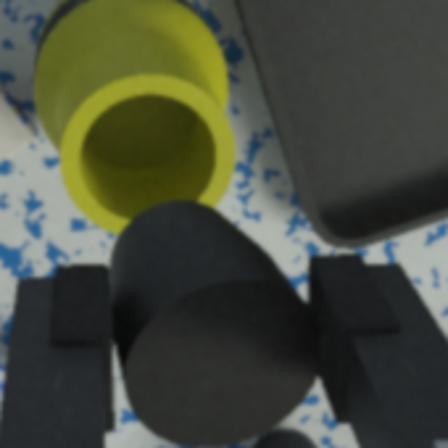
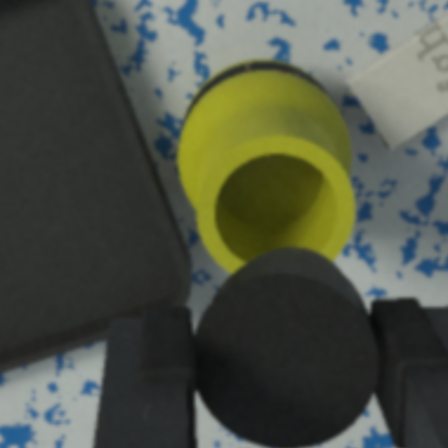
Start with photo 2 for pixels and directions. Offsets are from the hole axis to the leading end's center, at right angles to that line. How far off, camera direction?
1.2 mm too far from the camera.

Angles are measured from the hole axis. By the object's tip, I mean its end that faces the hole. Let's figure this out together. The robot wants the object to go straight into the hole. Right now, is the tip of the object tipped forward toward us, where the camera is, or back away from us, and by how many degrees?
Back away from us, 7 degrees.

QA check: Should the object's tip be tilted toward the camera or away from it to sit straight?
The tip should be tilted 7° toward the camera.

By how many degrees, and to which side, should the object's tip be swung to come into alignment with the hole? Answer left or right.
7 degrees, left

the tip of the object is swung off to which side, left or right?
right

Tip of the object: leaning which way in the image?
Right
